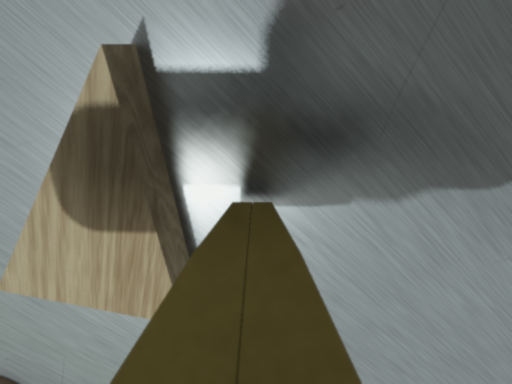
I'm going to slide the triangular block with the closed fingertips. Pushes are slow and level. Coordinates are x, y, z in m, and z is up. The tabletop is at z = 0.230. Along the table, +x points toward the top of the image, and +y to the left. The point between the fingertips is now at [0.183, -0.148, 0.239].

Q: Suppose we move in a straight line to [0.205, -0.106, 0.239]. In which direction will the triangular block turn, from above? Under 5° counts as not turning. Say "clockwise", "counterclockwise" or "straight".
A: counterclockwise

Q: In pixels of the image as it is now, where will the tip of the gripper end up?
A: [116, 145]

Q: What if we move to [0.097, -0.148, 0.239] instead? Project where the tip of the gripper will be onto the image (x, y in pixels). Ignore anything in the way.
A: [253, 372]
